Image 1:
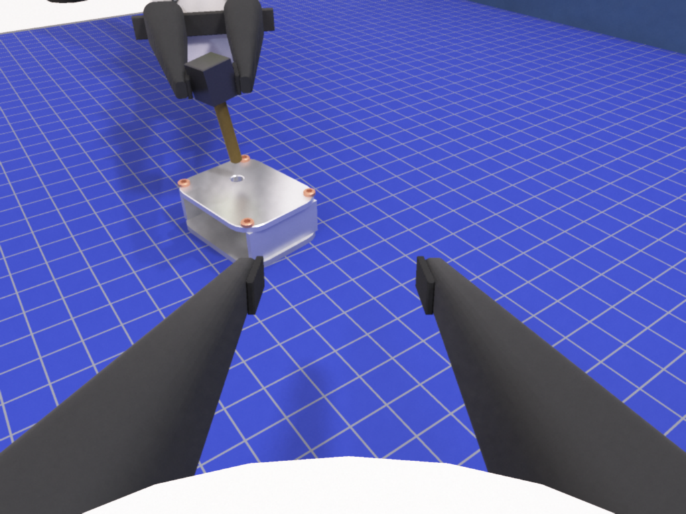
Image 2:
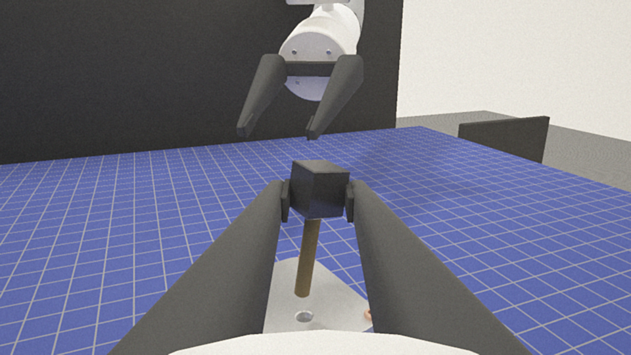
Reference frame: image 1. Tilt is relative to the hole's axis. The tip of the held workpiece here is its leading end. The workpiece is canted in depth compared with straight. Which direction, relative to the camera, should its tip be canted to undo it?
Toward the camera
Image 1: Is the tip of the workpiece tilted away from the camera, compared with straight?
Yes
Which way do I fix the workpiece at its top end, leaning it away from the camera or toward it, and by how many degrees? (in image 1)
Away from the camera, 3°
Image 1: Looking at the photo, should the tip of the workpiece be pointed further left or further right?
It should be pointed further left.
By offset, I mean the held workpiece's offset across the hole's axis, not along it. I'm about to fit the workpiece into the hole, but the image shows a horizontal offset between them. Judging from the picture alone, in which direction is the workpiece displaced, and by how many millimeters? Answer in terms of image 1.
Right, 1 mm.
